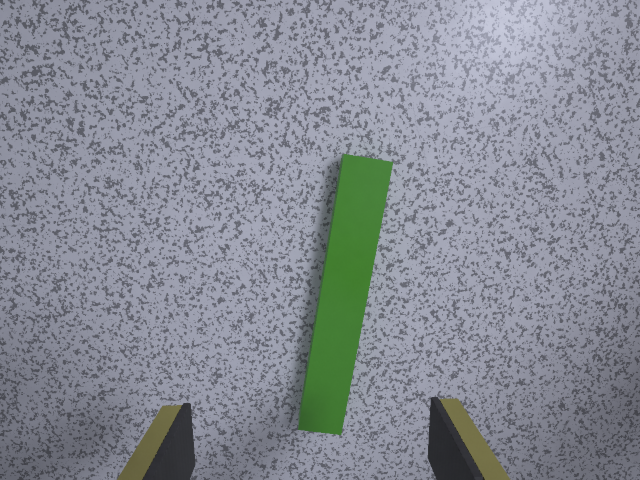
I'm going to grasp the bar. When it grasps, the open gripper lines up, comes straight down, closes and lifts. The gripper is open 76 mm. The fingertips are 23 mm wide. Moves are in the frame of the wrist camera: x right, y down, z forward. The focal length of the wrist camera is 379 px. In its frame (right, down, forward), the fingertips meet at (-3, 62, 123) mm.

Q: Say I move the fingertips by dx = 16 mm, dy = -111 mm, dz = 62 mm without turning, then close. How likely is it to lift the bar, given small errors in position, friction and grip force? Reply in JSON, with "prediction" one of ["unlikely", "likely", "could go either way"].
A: {"prediction": "could go either way"}
